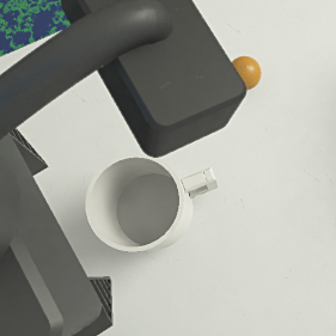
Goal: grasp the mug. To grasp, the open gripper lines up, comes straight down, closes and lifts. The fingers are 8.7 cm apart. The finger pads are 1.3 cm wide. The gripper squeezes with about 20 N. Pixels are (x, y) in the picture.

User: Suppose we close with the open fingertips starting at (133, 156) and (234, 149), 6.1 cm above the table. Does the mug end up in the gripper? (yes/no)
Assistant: no
